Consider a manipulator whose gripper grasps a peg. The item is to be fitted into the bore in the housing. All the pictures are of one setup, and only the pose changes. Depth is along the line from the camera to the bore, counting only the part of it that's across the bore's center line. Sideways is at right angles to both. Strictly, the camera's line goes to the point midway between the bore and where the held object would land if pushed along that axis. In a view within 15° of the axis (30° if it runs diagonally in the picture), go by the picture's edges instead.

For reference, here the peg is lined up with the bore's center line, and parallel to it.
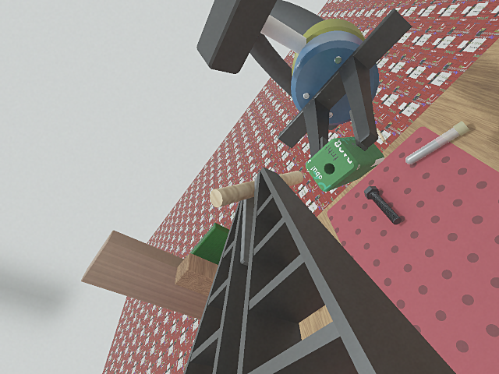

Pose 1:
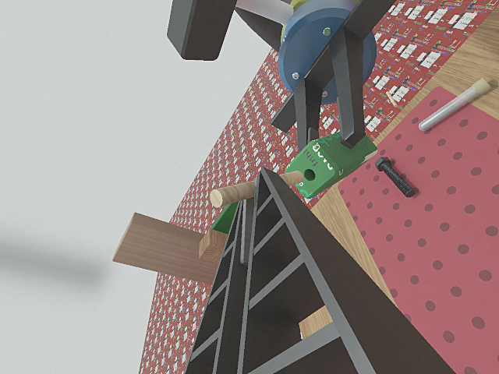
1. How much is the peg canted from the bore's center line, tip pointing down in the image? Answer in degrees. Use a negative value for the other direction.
6
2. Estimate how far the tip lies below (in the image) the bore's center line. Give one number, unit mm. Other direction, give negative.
-1
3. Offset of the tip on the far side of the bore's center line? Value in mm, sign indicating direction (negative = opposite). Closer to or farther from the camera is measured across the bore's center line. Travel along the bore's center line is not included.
-1
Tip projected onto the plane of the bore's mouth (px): (310, 170)
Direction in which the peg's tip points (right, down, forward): [0.63, -0.16, 0.76]

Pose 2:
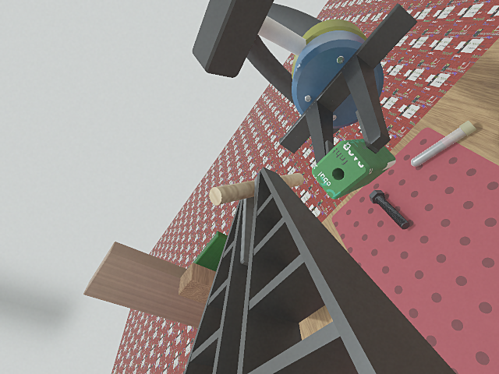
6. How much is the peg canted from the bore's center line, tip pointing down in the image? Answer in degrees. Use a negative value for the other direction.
2
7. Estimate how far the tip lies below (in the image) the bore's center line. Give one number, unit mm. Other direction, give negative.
-2
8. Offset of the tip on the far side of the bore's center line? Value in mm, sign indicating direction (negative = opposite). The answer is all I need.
7
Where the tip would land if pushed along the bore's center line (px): (321, 172)
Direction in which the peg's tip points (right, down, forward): [0.64, -0.12, 0.76]

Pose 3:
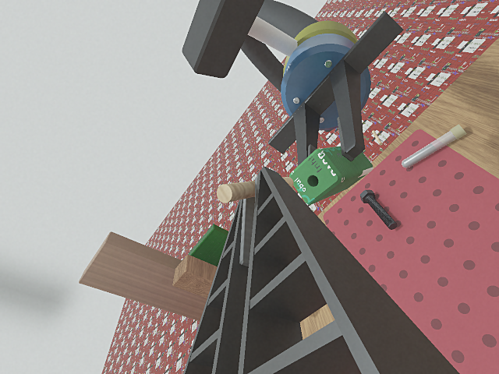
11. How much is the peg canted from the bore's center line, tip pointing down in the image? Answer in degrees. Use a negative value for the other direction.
2
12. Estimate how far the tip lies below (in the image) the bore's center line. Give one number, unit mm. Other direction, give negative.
-2
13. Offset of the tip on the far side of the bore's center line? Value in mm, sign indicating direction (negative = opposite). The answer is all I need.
1
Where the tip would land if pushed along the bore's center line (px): (308, 177)
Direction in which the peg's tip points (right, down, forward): [0.49, -0.07, 0.87]

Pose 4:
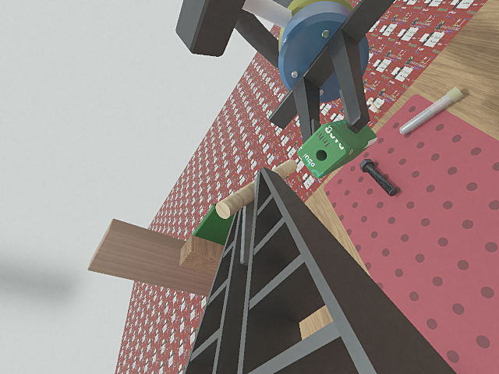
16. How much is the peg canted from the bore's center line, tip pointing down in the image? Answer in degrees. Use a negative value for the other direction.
-6
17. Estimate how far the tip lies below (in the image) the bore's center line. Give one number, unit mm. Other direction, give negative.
-1
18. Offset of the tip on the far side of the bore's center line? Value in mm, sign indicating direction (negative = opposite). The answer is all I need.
0
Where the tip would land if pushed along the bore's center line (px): (319, 153)
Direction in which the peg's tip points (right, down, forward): [0.53, -0.34, 0.78]

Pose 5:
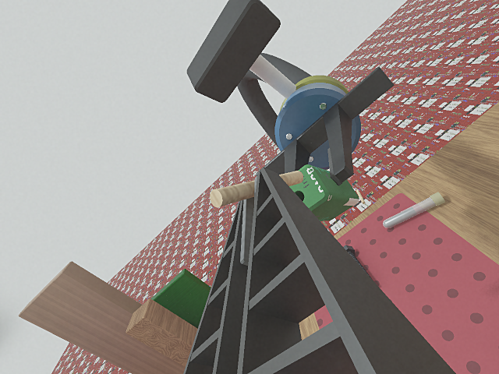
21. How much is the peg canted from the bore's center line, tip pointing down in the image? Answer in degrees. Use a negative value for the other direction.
-14
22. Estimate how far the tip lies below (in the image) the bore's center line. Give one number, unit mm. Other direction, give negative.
-8
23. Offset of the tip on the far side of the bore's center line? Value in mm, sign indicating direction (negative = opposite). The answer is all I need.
-3
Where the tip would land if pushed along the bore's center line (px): (308, 179)
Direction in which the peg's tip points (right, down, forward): [0.63, -0.16, 0.76]

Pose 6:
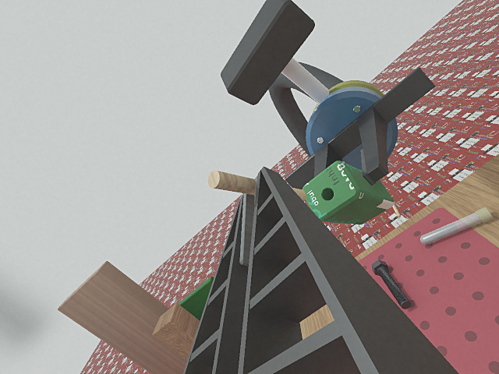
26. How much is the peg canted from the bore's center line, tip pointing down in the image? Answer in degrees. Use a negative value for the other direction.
0
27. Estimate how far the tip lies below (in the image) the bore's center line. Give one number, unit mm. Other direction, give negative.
3
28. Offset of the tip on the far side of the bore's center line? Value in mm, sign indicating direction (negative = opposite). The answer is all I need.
5
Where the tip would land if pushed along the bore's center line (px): (315, 199)
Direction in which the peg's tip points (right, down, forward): [0.67, 0.14, 0.73]

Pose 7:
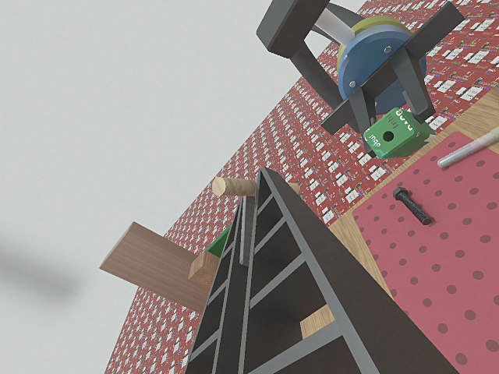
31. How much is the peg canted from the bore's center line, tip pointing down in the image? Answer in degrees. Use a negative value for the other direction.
7
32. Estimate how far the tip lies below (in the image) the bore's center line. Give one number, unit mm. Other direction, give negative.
20
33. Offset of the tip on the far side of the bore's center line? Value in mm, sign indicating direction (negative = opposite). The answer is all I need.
16
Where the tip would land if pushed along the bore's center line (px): (356, 178)
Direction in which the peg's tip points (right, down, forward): [0.58, 0.03, 0.81]
